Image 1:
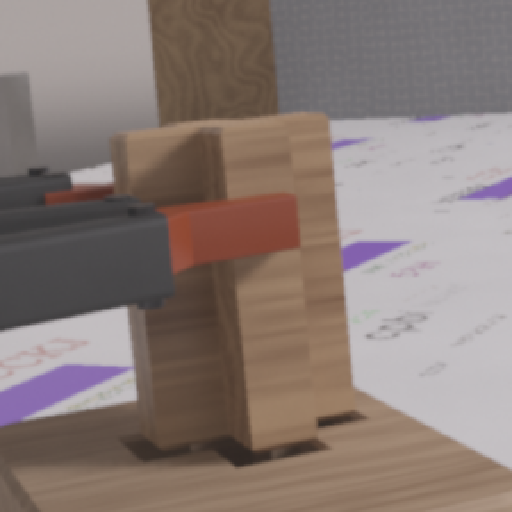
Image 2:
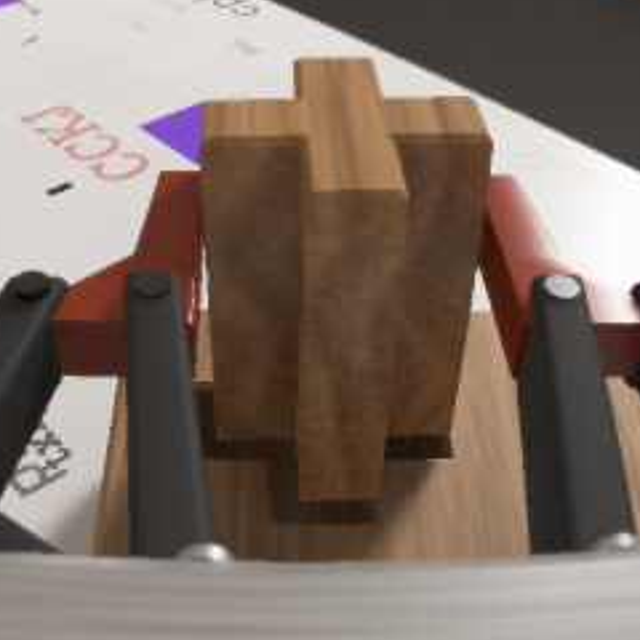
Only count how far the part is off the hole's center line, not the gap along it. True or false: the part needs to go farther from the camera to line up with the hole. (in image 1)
True
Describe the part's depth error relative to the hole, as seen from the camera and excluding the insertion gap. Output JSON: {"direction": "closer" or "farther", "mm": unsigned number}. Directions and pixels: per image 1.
{"direction": "closer", "mm": 2.3}
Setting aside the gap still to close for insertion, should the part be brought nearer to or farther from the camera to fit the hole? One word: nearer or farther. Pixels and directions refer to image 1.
farther
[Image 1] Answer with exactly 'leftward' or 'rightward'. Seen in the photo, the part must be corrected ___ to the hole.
leftward
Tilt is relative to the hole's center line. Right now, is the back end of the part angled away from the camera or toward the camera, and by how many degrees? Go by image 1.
Away from the camera, 2.0 degrees
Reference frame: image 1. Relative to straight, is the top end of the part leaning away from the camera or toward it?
It leans 2.0 degrees away from the camera.
